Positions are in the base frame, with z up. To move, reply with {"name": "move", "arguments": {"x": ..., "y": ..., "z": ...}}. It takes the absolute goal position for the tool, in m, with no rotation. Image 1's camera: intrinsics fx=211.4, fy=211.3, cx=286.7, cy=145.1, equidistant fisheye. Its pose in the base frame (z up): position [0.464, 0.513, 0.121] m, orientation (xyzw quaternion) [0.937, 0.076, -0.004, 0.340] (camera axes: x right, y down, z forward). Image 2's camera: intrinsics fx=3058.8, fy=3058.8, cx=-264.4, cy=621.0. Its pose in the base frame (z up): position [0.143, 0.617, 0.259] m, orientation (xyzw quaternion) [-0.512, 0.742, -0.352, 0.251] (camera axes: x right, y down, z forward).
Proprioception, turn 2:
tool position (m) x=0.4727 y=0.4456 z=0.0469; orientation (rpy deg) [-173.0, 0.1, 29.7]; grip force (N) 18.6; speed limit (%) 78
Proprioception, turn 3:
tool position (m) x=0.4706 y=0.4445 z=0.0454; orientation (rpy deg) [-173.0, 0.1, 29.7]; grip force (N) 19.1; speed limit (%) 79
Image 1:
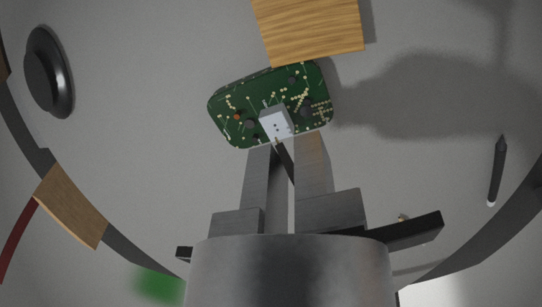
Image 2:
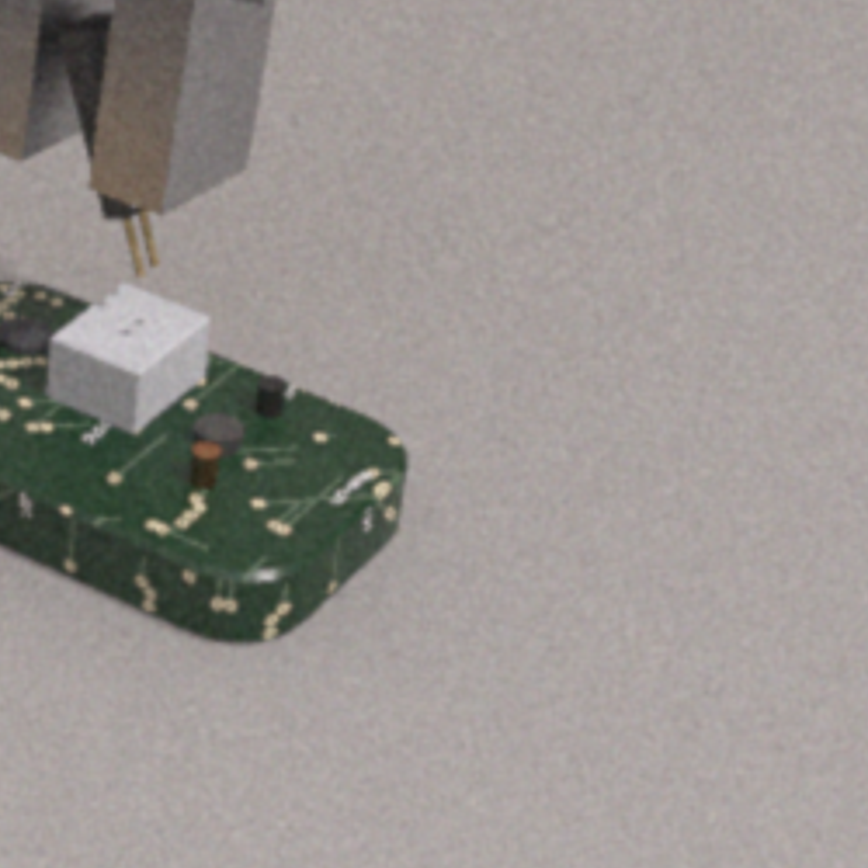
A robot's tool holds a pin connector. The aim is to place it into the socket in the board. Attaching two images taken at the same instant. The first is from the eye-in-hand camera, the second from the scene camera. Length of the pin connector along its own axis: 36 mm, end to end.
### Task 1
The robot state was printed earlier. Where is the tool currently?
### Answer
x=0.4706 y=0.4445 z=0.0454

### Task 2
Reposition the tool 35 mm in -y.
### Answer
{"name": "move", "arguments": {"x": 0.4706, "y": 0.4095, "z": 0.0454}}

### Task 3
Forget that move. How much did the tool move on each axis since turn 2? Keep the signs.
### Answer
x=-0.0021 y=-0.0011 z=-0.0015
